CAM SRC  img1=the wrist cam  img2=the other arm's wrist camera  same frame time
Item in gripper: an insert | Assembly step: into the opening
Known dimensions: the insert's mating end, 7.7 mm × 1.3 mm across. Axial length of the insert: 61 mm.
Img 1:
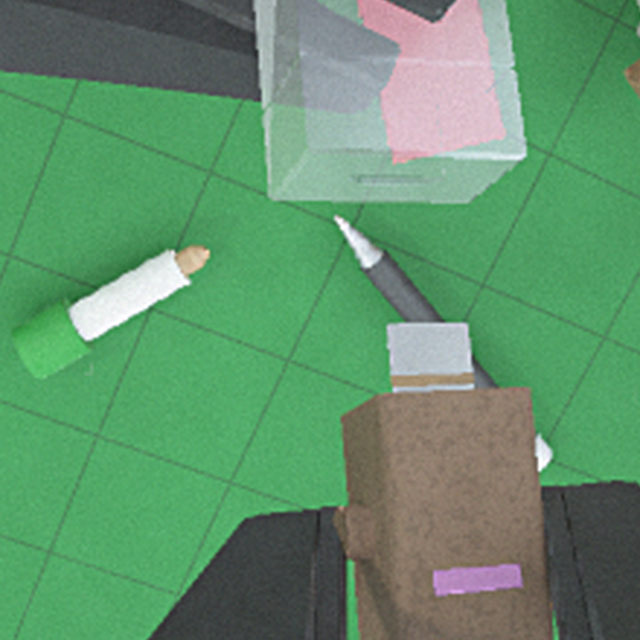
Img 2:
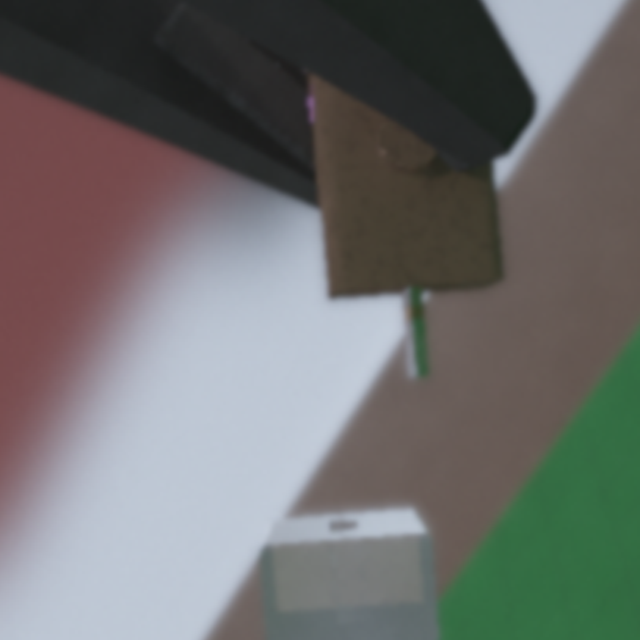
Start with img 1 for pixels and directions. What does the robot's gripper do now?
Shift the insert 1.3 mm left and 8.1 mm closer to the camera. Then push it straight in.
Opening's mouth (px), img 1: (395, 180)
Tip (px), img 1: (425, 324)
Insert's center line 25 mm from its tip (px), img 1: (451, 603)
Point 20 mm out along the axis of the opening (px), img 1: (418, 410)
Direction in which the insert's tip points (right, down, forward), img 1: [-0.08, -0.99, 0.14]
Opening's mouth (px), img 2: (344, 525)
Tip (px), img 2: (419, 377)
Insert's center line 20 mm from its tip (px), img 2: (399, 135)
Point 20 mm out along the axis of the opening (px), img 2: (323, 272)
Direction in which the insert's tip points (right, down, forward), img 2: [0.08, 0.99, 0.15]
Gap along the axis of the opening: 11.2 mm
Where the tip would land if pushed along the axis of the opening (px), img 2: (429, 513)
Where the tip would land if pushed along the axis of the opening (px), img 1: (413, 206)
